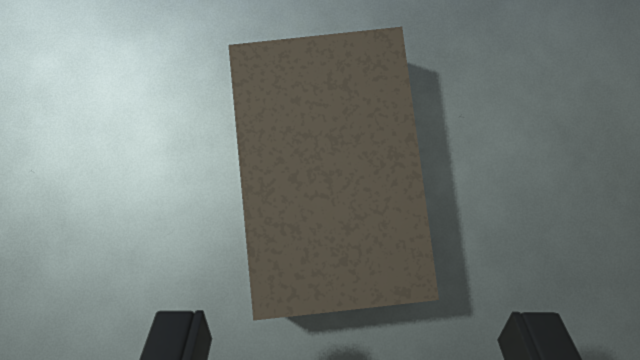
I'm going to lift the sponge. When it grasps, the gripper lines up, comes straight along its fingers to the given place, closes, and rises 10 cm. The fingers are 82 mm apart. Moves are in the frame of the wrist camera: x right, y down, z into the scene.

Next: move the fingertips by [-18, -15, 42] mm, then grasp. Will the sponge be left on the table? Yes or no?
Yes

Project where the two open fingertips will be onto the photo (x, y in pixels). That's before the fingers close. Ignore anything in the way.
[192, 246] and [407, 247]

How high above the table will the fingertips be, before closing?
25 mm

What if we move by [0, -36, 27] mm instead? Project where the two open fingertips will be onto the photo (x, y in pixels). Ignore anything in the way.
[230, 192] and [468, 193]

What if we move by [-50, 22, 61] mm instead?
[129, 326] and [321, 327]
